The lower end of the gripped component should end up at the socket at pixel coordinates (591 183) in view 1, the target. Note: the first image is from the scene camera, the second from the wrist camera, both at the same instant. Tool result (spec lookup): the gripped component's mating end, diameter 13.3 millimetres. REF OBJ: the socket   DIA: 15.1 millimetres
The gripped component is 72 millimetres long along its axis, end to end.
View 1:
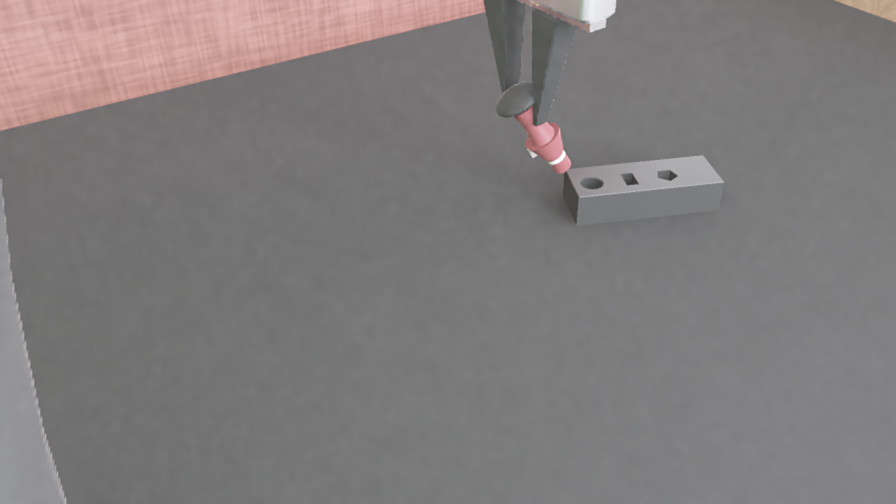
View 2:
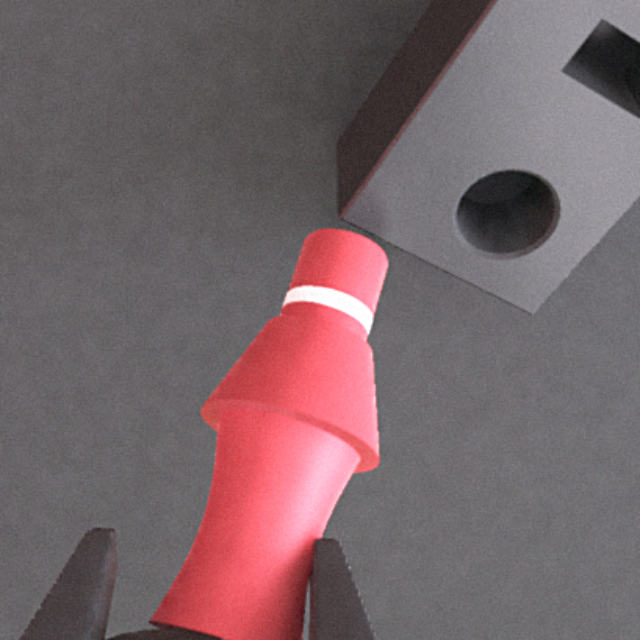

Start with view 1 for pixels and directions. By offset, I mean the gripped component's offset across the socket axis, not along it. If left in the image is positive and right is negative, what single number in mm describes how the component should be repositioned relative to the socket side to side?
-21 mm
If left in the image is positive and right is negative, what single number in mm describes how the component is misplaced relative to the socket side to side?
+21 mm
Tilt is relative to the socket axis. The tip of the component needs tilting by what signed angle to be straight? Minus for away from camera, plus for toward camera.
+10.5°
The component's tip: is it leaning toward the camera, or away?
away
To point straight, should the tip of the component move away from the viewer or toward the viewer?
toward
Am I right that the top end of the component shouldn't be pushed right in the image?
No
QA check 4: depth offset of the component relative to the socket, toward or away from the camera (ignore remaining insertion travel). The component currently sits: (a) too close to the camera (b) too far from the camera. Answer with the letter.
b
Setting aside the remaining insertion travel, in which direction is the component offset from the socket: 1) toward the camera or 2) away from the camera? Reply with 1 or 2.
2
